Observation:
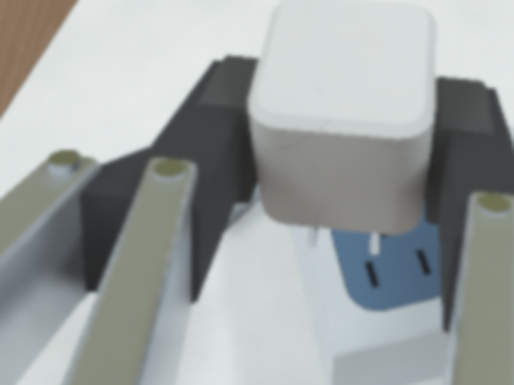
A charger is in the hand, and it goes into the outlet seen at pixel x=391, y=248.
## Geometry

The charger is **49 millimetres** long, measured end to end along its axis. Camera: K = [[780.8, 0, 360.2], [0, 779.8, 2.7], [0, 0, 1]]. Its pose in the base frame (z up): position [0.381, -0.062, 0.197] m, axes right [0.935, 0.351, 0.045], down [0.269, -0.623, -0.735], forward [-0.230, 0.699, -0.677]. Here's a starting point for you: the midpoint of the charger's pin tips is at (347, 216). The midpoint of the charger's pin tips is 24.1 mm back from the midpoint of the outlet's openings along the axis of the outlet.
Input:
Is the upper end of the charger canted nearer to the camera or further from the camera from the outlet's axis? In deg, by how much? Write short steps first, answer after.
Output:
If it were straight, the charger would be seen about 32° from end-on
It's seen about 32° from end-on
Its upper end leans 32 - 32 = 0°
Answer: 0 deg
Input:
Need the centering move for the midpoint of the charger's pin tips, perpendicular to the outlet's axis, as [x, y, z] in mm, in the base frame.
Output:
[8.2, 10.1, 0.0]
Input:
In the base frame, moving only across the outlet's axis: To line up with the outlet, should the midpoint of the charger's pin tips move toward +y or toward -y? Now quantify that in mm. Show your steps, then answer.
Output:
Move to the right ≈ 10.5 mm, along [0.97, 0.26, 0.00]
Move further from the camera ≈ 7.7 mm, along [-0.26, 0.97, 0.00]
y: 10.5 × 0.26 + 7.7 × 0.97 = 10.2 mm
Answer: +y, 10.2 mm
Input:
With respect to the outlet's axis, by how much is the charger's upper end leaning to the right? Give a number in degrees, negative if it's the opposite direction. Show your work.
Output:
Tip at (347, 216)
30 mm back along its center line: (347, 126)
If it were straight, that would be at (352, 127)
The difference has a component of 5.4 px to the left
At about 5.39 px/mm, that's 5.4 / 5.39 = 1.0 mm
Its upper end leans asin(1.0 / 30) = 2° that way, so its tip points to the right
Answer: -2
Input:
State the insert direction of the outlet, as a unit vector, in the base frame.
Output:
[0.00, 0.00, -1.00]
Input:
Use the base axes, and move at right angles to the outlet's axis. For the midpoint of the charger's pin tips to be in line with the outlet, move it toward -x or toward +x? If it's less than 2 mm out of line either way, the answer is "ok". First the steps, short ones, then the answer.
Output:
Move to the right ≈ 10.5 mm, along [0.97, 0.26, 0.00]
Move further from the camera ≈ 7.7 mm, along [-0.26, 0.97, 0.00]
x: 10.5 × 0.97 + 7.7 × -0.26 = 8.2 mm
Answer: +x
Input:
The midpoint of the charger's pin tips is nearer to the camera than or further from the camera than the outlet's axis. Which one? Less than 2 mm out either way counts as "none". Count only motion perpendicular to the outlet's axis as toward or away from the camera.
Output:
nearer
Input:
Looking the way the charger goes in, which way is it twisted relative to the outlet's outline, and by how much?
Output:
Clockwise, 21°
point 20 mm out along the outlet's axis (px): (398, 201)
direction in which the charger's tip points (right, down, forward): [-0.01, 0.74, 0.67]
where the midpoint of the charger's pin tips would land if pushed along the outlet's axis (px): (344, 273)
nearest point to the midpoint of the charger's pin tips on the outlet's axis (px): (399, 191)
